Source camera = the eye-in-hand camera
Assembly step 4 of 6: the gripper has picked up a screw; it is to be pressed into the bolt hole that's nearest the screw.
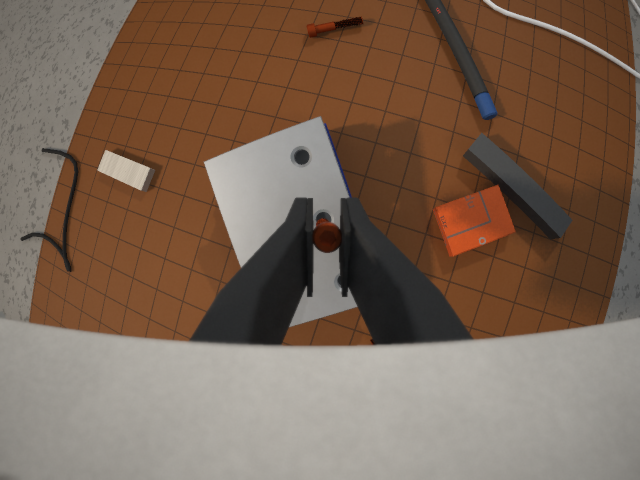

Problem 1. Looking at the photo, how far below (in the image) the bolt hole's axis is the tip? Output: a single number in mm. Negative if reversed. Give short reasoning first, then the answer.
Tip at (323, 225), bolt hole at (323, 220)
Gap along the axis ≈ 19.6 mm
Pushed straight in, it lands at (325, 221)
Its miss has a component of 1.0 px down in the image
Scale that way ≈ 2.18 px/mm
Offset = 1.0 / 2.18 = 0.5 mm
Final answer: 0.5
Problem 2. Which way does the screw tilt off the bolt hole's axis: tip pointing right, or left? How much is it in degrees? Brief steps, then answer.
Tip at (323, 225)
30 mm back along its center line: (326, 235)
If it were straight, that would be at (316, 235)
The difference has a component of 9.8 px right
At about 3.11 px/mm, that's 9.8 / 3.11 = 3.2 mm
Its rear end leans asin(3.2 / 30) = 6° that way, so its tip points left
Final answer: 6° left
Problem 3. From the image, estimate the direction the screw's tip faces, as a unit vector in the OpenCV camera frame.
[-0.03, -0.15, 0.99]
